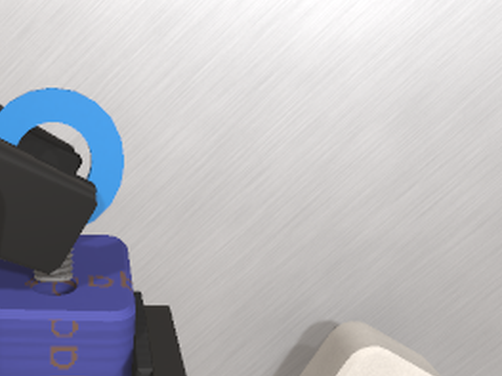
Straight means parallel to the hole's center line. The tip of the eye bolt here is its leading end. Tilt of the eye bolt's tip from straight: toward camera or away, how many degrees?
Toward, 13°
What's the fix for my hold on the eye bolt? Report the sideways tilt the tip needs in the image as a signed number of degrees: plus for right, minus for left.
-2°
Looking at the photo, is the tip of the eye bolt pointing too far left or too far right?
It's pointing too far right.
